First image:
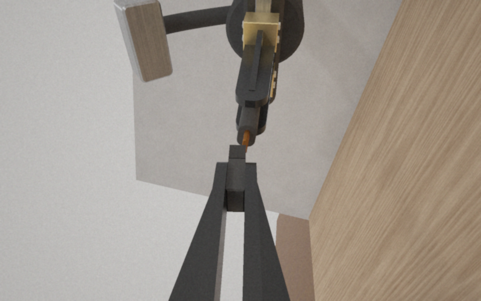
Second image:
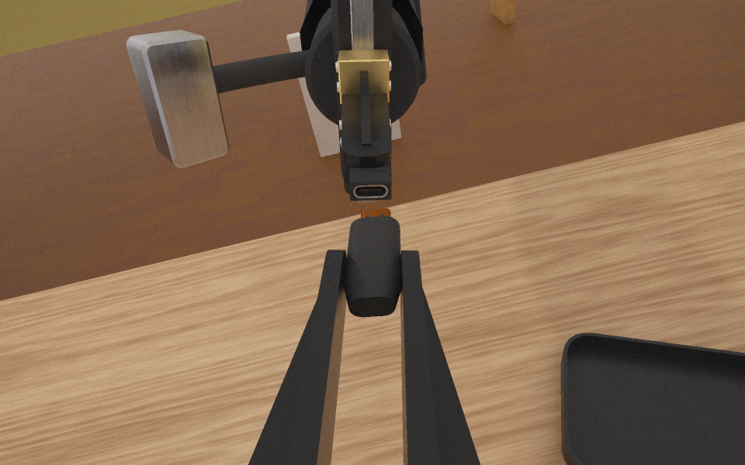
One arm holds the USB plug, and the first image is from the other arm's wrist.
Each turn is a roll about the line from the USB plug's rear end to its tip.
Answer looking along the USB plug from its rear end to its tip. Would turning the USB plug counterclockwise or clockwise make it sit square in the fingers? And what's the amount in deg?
7 deg clockwise
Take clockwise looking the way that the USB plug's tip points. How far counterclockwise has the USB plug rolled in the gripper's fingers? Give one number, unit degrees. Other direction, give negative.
7
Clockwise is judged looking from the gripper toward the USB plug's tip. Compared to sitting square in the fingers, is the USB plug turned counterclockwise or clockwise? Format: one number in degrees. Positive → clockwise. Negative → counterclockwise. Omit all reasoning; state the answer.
-7
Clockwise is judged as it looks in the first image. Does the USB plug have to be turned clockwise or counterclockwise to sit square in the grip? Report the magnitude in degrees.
7 deg counterclockwise
